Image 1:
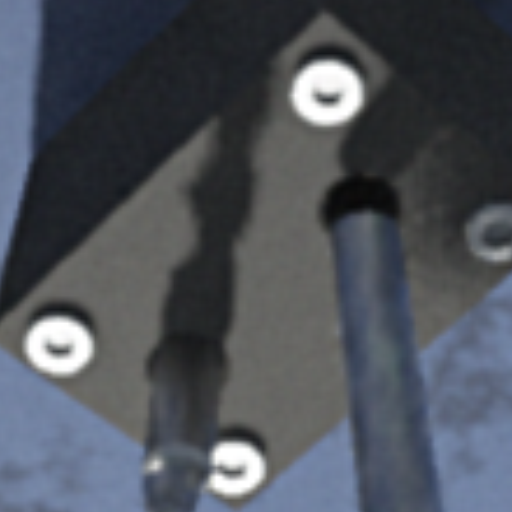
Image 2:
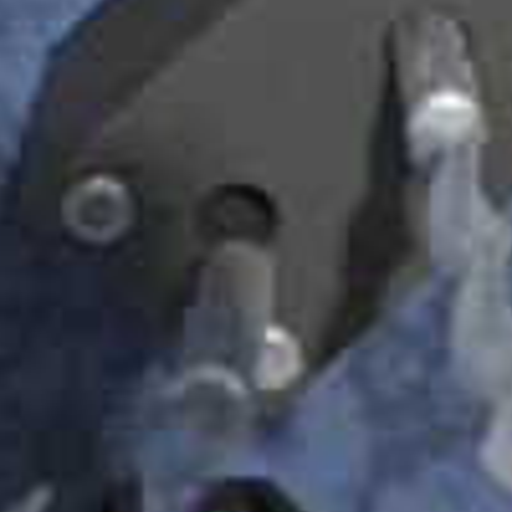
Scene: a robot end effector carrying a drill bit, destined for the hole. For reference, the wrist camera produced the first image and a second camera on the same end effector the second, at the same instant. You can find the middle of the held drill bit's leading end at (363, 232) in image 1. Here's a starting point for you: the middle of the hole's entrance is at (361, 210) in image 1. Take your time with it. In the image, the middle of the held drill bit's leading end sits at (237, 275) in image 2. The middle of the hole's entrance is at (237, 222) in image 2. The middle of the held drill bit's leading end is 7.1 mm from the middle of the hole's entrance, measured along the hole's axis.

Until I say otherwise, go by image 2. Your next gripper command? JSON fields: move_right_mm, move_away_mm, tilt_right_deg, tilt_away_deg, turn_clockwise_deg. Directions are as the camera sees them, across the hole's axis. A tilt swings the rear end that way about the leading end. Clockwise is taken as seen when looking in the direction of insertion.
{"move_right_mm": 0.1, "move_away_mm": -1.7, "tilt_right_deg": 4, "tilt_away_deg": 15, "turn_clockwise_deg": 0}
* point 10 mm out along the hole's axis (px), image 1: (363, 264)
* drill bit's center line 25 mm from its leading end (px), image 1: (391, 440)
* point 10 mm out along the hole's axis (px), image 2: (239, 275)
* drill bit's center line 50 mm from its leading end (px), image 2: (196, 457)
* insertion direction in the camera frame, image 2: [-0.01, -0.26, 0.97]
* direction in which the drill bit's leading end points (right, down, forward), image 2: [0.07, 0.00, 1.00]
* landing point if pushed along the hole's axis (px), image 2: (237, 238)
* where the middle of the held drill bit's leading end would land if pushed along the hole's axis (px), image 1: (361, 195)

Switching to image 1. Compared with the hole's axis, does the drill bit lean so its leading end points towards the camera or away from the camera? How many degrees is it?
towards, 15°

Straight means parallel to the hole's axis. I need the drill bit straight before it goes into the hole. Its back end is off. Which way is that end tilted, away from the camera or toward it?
Away from the camera.
